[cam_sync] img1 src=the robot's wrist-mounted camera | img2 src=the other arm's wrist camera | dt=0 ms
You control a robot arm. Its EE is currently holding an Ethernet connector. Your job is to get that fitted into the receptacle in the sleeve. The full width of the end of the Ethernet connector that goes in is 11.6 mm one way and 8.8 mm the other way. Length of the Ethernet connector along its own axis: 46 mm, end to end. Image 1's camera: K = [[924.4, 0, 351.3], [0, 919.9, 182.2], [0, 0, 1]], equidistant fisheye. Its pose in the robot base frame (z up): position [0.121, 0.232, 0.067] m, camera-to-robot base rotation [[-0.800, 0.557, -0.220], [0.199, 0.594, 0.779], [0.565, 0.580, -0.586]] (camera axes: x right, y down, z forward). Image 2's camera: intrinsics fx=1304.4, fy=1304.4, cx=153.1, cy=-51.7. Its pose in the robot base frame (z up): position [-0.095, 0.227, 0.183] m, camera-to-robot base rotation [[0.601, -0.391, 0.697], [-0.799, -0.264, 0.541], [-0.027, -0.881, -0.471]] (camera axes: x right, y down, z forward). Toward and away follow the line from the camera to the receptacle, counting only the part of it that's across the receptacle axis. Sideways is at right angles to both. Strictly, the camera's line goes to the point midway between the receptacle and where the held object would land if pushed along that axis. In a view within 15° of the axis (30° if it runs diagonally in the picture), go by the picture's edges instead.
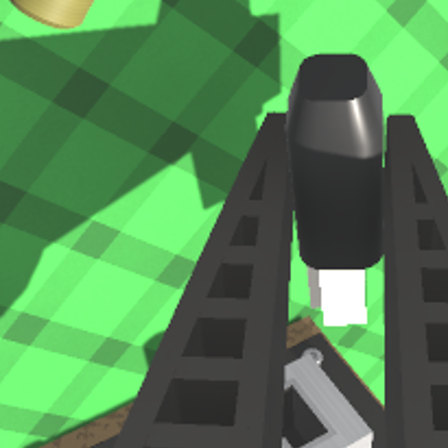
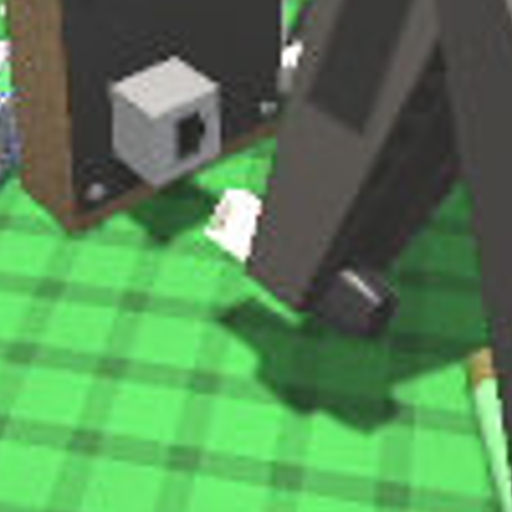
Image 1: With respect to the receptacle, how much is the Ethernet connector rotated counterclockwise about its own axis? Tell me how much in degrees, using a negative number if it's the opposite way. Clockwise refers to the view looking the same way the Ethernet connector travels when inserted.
-35
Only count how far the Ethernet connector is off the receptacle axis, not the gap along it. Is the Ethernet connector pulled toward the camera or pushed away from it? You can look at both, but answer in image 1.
pushed
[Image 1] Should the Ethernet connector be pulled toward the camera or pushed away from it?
pulled
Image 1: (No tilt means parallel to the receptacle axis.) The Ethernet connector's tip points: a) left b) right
b
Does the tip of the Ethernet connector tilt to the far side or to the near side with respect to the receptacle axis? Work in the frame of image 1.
far side
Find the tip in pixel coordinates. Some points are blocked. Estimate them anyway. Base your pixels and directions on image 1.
[345, 296]
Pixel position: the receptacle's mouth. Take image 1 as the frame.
[293, 417]
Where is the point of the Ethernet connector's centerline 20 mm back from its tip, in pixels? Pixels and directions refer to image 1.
[340, 214]
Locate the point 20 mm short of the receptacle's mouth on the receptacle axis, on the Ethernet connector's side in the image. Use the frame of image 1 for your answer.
[290, 353]
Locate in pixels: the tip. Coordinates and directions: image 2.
[224, 211]
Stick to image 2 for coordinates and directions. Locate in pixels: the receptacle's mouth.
[187, 137]
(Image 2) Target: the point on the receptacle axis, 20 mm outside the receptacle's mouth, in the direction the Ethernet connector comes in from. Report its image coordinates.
[239, 176]
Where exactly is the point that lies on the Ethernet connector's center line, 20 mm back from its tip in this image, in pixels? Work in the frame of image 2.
[287, 255]
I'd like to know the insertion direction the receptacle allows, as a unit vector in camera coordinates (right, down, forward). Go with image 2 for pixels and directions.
[-0.61, -0.36, 0.71]
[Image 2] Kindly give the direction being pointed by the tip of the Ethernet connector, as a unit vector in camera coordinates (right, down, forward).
[-0.66, -0.34, 0.67]
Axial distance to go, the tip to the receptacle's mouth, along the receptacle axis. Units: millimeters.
27.3 mm
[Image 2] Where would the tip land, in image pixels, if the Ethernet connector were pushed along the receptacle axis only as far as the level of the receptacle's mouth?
[151, 155]
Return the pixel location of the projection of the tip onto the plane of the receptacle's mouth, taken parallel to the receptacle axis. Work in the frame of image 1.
[342, 388]
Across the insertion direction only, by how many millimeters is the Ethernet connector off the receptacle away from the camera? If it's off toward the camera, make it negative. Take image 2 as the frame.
-6.6 mm
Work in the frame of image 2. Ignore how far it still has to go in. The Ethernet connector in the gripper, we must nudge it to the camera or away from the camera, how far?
Away from the camera, 6.6 mm.
